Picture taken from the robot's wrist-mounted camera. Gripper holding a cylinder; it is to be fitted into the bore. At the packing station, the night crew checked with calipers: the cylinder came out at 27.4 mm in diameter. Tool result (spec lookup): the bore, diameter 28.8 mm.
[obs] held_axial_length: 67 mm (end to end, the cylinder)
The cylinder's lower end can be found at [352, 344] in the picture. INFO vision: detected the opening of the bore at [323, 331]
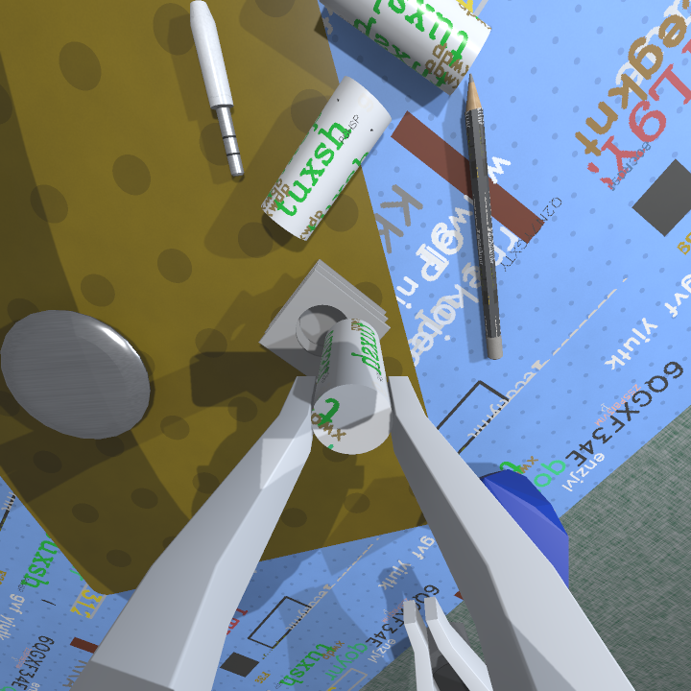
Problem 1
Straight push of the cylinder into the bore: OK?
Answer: Not yet. Move the cylinder 15 mm left and 2 mm toward the camera. Then push it straight in.
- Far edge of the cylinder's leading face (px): [349, 369]
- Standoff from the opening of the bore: 10 mm
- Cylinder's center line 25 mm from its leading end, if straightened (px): [352, 366]
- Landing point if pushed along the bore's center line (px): [352, 337]
